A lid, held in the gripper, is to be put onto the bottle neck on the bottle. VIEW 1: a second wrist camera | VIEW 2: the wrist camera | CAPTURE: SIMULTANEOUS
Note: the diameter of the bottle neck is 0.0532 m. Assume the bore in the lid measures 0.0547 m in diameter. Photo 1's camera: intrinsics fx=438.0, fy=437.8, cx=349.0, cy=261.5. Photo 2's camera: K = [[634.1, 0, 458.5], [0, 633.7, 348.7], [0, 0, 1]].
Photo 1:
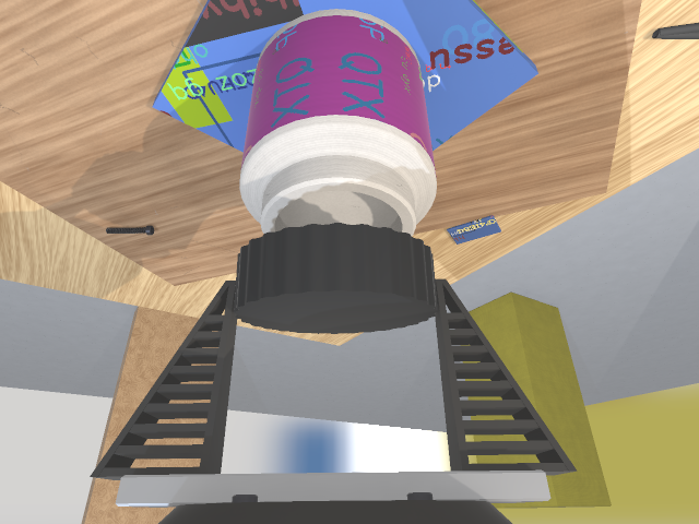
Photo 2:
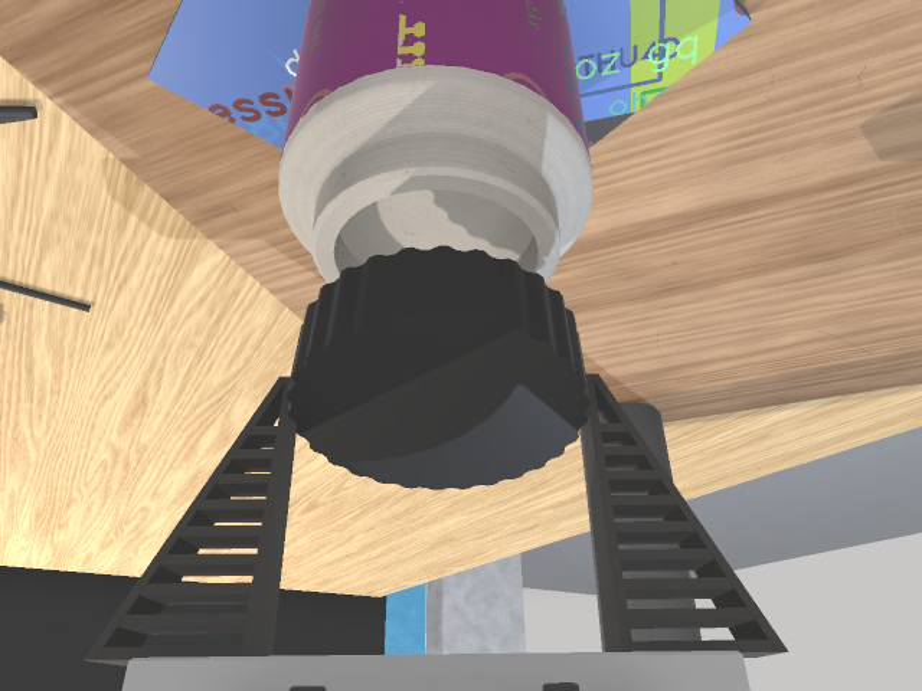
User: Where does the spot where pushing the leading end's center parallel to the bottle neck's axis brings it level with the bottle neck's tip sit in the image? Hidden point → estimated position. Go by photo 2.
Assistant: (440, 285)

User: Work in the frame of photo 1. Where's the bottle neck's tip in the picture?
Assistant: (338, 231)

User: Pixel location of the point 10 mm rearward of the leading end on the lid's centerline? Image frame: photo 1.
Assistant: (336, 293)

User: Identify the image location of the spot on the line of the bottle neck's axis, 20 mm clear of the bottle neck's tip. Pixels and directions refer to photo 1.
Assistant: (338, 283)

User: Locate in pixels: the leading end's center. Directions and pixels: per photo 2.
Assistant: (440, 351)

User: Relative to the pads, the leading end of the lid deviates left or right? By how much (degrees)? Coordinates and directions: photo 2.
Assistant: 0°

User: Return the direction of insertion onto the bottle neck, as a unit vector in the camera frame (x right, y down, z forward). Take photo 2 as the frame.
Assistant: [-0.01, -0.87, 0.50]

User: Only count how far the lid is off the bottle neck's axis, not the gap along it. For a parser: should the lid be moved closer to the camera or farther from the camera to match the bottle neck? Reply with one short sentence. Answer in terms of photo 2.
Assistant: It should be moved closer to the camera.

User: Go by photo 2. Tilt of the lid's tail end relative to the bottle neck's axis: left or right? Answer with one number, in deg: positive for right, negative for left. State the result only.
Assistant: -1

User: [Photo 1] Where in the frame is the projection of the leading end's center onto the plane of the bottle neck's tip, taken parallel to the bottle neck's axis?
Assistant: (336, 216)

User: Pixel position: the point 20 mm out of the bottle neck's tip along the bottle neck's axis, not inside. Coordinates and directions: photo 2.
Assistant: (436, 342)

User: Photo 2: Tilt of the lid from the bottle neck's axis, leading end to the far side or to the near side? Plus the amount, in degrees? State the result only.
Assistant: 11° to the far side

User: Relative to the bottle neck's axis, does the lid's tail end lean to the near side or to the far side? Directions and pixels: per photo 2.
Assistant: near side

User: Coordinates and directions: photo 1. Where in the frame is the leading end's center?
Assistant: (336, 262)

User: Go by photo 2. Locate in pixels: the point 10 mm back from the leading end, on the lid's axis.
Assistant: (439, 389)

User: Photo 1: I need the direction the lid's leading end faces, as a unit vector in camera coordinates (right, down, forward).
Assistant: [-0.02, -0.95, 0.33]

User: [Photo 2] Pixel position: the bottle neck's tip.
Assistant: (436, 262)

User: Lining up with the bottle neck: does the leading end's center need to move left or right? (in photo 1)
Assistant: right

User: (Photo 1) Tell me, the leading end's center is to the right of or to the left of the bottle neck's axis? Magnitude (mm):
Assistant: 0.8 mm left
